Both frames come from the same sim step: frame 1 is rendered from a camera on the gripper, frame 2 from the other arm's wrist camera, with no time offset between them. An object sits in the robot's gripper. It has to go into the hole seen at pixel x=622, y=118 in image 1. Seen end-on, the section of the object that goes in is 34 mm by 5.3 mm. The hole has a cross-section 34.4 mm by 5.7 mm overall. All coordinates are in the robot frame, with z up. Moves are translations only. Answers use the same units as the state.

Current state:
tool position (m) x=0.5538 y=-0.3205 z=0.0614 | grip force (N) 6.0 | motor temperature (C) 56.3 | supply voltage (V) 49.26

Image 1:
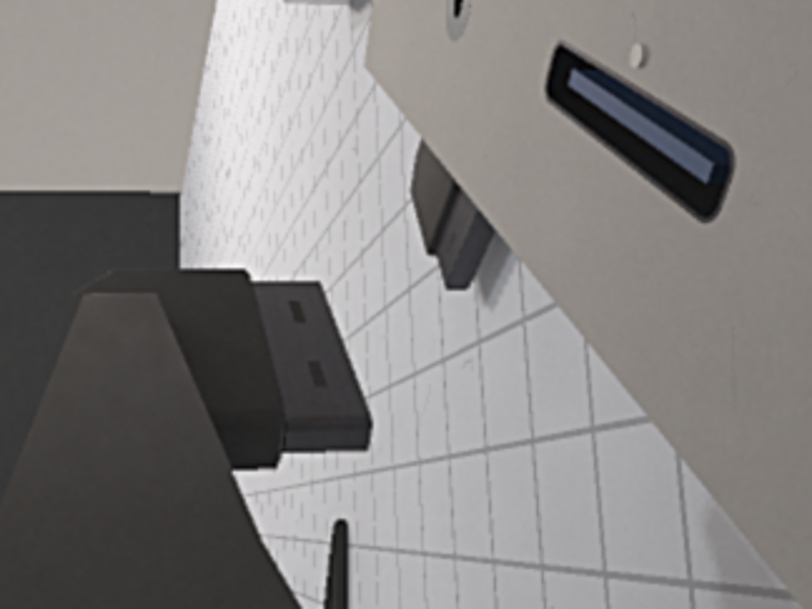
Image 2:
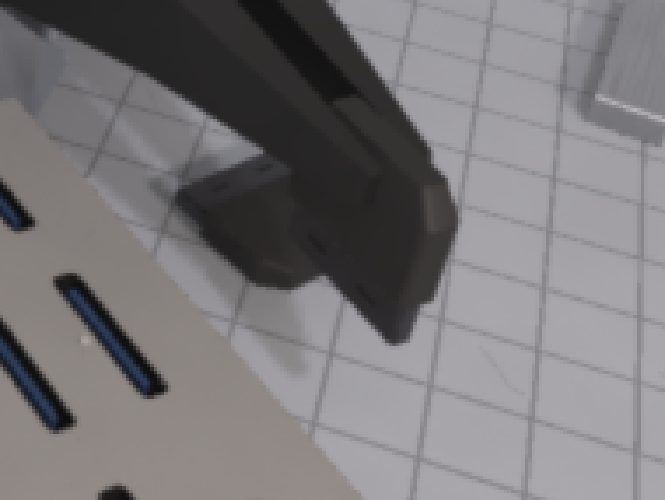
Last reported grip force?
6.0 N
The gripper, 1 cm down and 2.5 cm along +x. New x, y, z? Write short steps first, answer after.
Now at x=0.5538 y=-0.3205 z=0.0614
Move by x=0.0250 y=0.0000 z=-0.0100
x: 0.5538 + 0.0250 = 0.5788
y: -0.3205 + 0.0000 = -0.3205
z: 0.0614 - 0.0100 = 0.0514
So: x=0.5788 y=-0.3205 z=0.0514
